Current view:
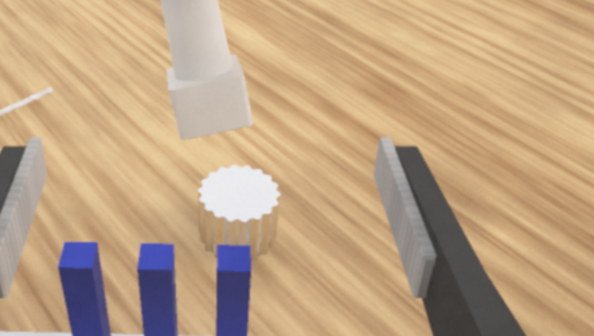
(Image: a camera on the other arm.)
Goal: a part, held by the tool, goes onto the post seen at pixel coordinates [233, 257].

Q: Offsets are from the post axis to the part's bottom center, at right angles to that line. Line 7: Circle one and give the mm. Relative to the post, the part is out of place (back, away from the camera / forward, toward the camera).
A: Back, away from the camera, 10.9 mm
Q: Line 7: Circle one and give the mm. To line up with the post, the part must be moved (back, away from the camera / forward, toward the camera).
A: Forward, toward the camera, 10.9 mm
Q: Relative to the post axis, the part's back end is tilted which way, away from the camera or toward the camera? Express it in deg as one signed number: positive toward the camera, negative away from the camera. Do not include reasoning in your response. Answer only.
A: -15
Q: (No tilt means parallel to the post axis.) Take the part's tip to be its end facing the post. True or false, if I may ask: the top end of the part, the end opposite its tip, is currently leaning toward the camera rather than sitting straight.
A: False
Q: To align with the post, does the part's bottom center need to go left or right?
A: right
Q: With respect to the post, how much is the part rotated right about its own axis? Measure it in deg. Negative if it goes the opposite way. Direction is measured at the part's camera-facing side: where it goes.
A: 8
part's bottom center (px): x=213, y=120
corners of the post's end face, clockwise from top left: x=217, y=244, x=250, y=245, x=251, y=271, x=216, y=270
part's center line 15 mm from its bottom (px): x=200, y=55
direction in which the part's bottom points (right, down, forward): [0.19, 0.90, 0.38]
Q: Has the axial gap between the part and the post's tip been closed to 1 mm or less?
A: no
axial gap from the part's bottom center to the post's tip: 32.1 mm
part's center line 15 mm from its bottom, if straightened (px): x=214, y=62
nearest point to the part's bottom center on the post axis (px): x=237, y=153
